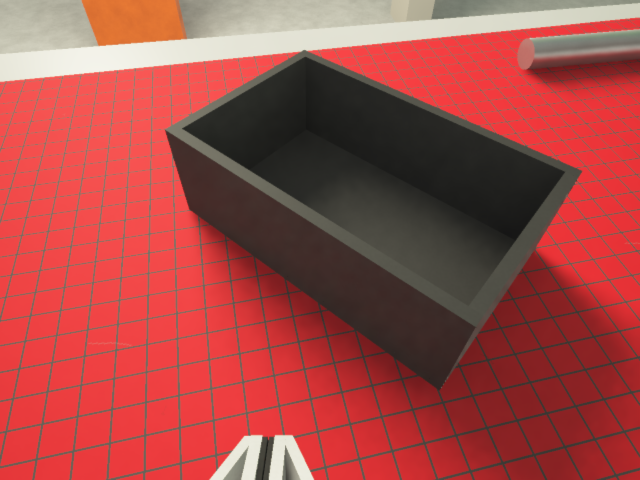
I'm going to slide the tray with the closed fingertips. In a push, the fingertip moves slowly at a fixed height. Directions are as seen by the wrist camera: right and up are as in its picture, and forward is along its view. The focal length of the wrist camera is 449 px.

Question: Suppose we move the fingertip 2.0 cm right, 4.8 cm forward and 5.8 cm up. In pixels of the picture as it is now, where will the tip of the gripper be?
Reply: (345, 214)

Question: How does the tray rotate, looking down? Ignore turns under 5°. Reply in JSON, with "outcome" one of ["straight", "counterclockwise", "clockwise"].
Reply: {"outcome": "straight"}

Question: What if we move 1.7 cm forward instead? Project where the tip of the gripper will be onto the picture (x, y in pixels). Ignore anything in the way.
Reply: (276, 425)

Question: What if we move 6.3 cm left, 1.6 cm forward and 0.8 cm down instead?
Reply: (39, 455)

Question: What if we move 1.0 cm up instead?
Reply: (269, 411)
